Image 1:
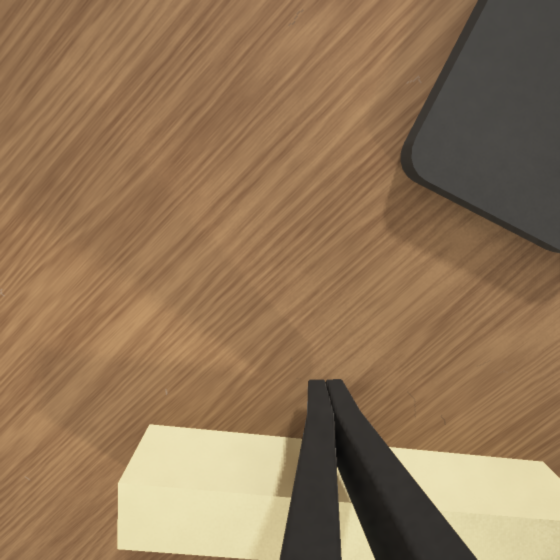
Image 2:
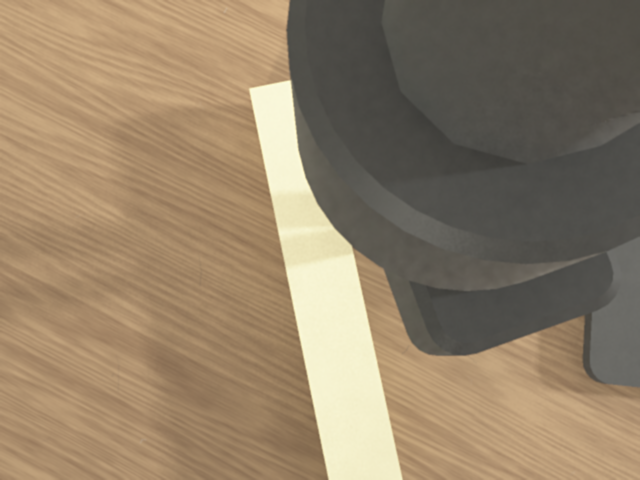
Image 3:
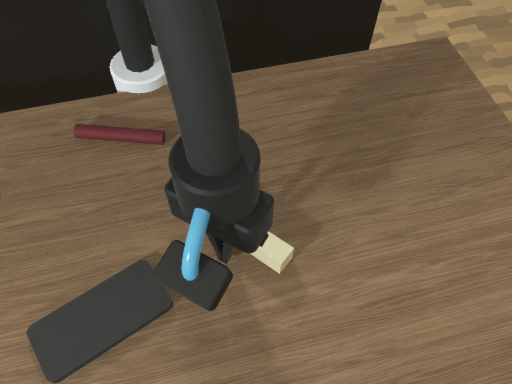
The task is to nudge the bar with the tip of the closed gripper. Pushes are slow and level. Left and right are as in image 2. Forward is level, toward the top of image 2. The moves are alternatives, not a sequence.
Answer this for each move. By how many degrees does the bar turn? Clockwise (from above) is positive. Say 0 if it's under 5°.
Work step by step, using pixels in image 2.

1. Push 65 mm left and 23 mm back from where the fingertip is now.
Center of mass: [323, 280]
Path: [400, 225] to [235, 283]
Looking along the push, its line passes 11 mm right of the center of mass.
Pushing on the right turns it counterclockwise.
Answer: -39

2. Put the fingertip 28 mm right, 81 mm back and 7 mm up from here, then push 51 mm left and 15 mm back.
Center of mass: [323, 280]
Path: [482, 438] to [344, 479]
Looking along the push, its line passes 73 mm left of the center of mass.
Pushing on the left turns it clockwise.
Answer: 16
